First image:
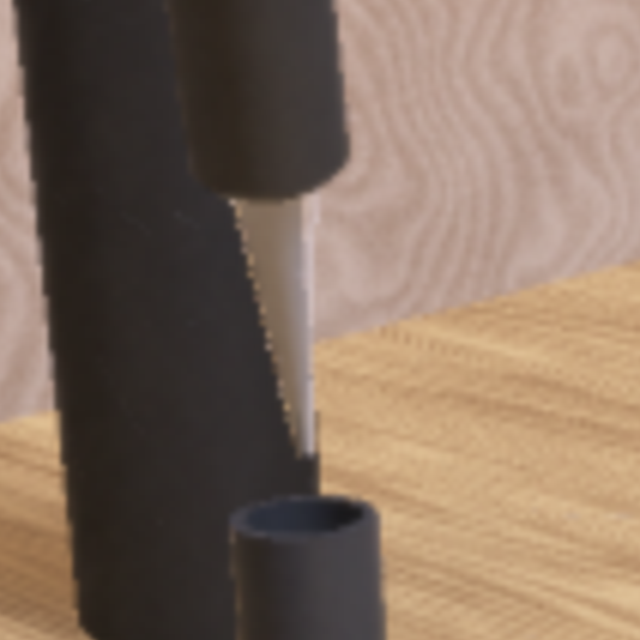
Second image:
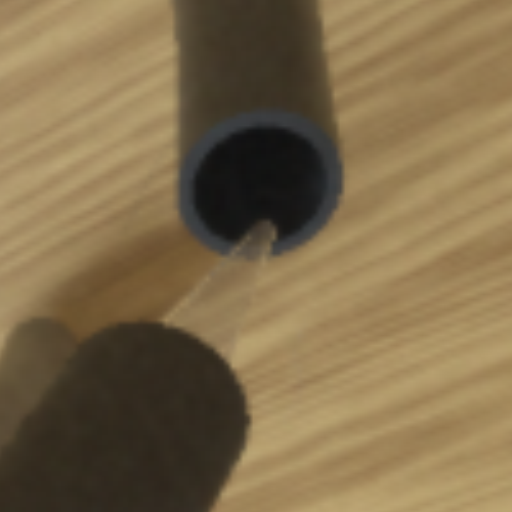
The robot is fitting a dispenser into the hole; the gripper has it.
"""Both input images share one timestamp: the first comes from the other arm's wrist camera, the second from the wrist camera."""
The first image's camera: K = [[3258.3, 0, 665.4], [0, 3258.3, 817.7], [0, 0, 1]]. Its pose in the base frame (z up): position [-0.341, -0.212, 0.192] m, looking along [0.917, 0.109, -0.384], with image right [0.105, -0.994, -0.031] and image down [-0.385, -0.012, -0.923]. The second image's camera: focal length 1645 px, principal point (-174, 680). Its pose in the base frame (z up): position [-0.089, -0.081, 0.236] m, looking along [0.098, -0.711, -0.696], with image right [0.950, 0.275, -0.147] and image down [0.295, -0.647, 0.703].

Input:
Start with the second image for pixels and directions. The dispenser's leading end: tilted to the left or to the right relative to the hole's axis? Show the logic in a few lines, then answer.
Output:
Leading end at (266, 229)
30 mm back along its center line: (156, 404)
If it were straight, that would be at (283, 445)
The difference has a component of 122.9 px to the left
At about 14.43 px/mm, that's 122.9 / 14.43 = 8.5 mm
Its rear end leans asin(8.5 / 30) = 16° that way, so its leading end points to the right
Answer: right
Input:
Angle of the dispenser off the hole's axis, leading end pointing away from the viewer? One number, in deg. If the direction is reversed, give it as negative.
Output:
7
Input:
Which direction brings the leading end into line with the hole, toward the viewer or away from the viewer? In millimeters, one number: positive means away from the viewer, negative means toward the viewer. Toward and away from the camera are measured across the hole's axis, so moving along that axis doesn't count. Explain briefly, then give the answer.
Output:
The second image: leading end at (266, 229), hole at (259, 187)
The first image: leading end at (304, 452), hole at (304, 516)
Let g be the gap along the axis, d the offset away from the second image's camera, and s the offset to the right in the second image
s ≈ 0.4 mm
In the second image it looks 3.4 mm out along the axis: 0.48 g + 0.88 d = 3.4
In the first image it looks 5.9 mm out along the axis: 0.96 g + 0.09 d + 0.28 s = 5.9
Solving: g = 6.0 mm, d = 0.6 mm
Answer: -0.6
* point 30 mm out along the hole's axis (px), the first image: (279, 199)
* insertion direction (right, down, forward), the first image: [0.03, 0.92, 0.38]
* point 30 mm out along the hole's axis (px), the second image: (273, 389)
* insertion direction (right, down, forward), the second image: [0.15, -0.70, 0.70]
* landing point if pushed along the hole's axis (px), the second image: (263, 193)
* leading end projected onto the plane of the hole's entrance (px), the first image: (309, 514)
